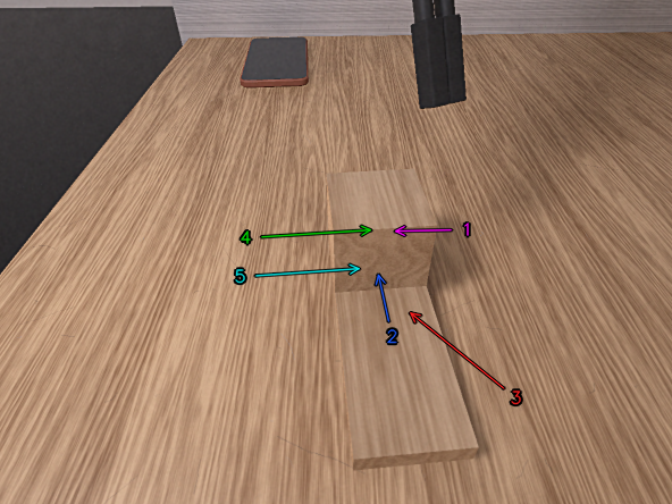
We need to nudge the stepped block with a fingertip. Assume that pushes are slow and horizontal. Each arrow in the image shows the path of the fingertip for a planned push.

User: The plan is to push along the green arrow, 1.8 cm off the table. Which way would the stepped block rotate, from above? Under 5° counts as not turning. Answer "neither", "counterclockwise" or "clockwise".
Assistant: clockwise
